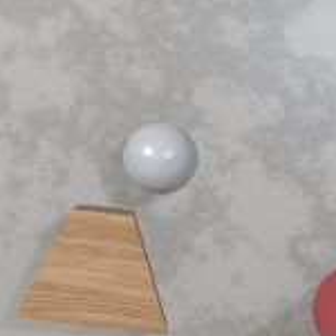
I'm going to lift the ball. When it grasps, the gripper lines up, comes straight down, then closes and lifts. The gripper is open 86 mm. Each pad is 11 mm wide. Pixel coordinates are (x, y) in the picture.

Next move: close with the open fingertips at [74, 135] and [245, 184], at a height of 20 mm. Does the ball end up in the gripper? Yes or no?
Yes
